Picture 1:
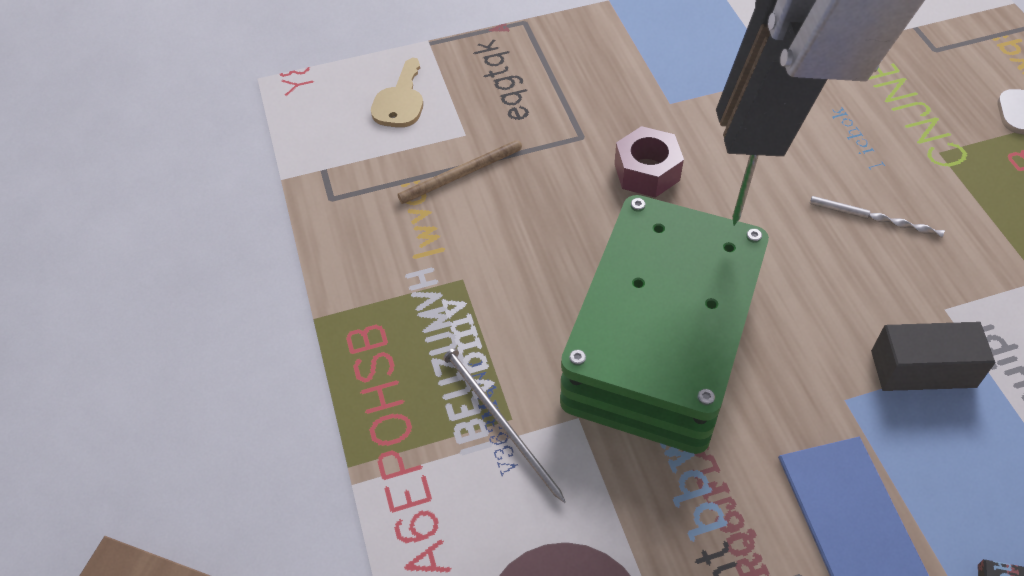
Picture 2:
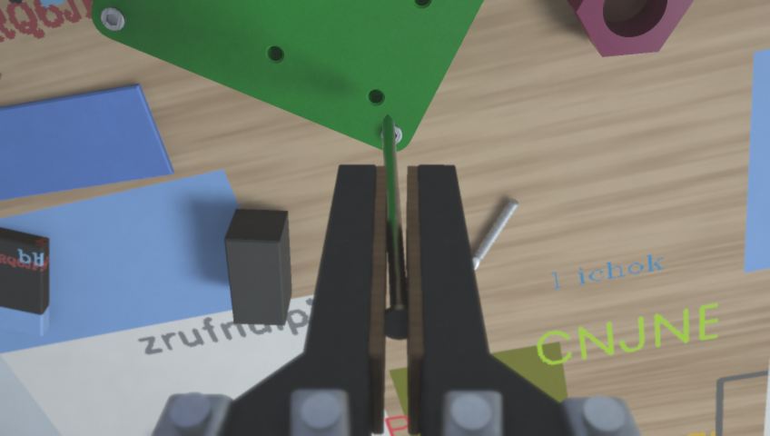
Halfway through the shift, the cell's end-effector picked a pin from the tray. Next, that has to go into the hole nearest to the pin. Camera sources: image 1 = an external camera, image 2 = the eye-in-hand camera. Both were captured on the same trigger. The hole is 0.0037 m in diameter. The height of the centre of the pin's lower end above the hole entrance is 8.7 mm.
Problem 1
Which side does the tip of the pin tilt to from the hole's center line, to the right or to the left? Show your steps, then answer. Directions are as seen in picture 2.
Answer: Tip at [387, 114]
50 mm back along its center line: [394, 237]
If it were straight, that would be at [383, 228]
The difference has a component of 11.8 px to the right
At about 5.56 px/mm, that's 11.8 / 5.56 = 2.1 mm
Its tail end leans asin(2.1 / 50) = 2° that way, so its tip points to the left
=> Left

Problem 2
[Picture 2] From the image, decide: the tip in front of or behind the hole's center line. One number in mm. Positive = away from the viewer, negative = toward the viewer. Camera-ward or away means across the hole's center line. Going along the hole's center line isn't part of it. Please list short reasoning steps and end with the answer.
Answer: Picture 2: tip at [387, 114], hole at [375, 97]
Picture 1: tip at [733, 225], hole at [729, 247]
Let g be the gap along the axis, d the offset away from picture 2's camera, and s the offset to the right in picture 2
s ≈ 3.2 mm
In picture 2 it looks 3.9 mm out along the axis: 0.38 g + 0.92 d - 0.02 s = 3.9
In picture 1 it looks 8.1 mm out along the axis: 0.63 g + 0.25 d + 0.73 s = 8.1
Solving: g = 8.9 mm, d = 0.6 mm
=> 0.6

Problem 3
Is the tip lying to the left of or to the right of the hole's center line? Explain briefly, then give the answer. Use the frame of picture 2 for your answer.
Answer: Tip at [387, 114], hole at [375, 97]
Gap along the axis ≈ 8.7 mm
Pushed straight in, it lands at [388, 100]
Its miss has a component of 12.8 px to the right
Scale that way ≈ 3.96 px/mm
Offset = 12.8 / 3.96 = 3.2 mm
=> Right

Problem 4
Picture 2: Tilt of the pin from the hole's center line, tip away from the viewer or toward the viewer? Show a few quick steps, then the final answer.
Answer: If it were straight, the pin would be seen about 24° from end-on
It's seen about 26° from end-on
Its tail end leans 26 - 24 = 2° away from the viewer, so its tip points toward the viewer
=> Toward
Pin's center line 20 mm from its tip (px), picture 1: [745, 187]
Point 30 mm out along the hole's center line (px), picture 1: [743, 193]
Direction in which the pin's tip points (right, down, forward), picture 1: [-0.02, 0.62, 0.79]
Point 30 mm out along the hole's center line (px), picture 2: [371, 151]
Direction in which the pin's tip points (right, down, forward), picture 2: [-0.02, -0.57, 0.82]
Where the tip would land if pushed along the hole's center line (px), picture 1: [730, 240]
